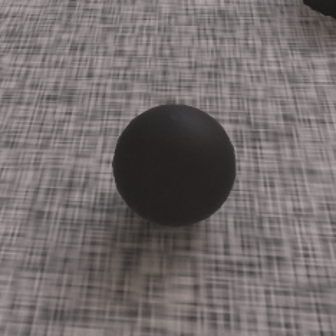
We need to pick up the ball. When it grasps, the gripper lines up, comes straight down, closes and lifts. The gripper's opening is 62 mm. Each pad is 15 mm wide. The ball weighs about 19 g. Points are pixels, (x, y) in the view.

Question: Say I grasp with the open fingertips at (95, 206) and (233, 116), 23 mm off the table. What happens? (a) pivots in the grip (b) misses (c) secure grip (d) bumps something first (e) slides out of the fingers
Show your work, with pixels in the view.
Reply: Way in: clear.
The fingers overlap it by 16 mm from their tips.
Width at the pads: 38 mm
Once gripped, the pads press on it about 10° from head-on.
Weight: about 19 g
Center of mass: (173, 165), 1 mm horizontally from the middle of where it's gripped
The pads can hold that.
Answer: c
